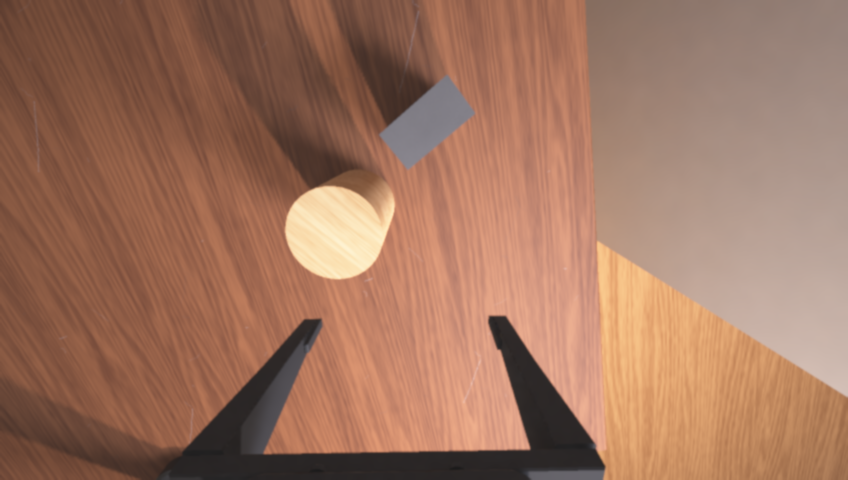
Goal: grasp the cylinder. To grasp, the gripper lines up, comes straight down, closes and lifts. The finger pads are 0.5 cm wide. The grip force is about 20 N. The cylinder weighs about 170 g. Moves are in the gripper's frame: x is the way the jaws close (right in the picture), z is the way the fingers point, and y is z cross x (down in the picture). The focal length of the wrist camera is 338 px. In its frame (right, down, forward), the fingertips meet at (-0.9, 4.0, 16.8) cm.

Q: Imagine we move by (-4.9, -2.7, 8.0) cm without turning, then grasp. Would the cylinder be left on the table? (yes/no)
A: no

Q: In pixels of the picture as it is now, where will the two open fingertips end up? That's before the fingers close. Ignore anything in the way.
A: (280, 227) and (397, 225)

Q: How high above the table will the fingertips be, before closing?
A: 7.3 cm

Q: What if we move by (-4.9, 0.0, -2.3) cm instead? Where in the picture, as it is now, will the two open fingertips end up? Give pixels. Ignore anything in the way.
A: (194, 352) and (384, 349)

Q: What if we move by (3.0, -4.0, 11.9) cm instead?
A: (397, 196) and (500, 194)

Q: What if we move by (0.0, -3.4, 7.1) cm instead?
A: (346, 219) and (470, 217)

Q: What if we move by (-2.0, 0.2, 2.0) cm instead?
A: (297, 306) and (445, 304)
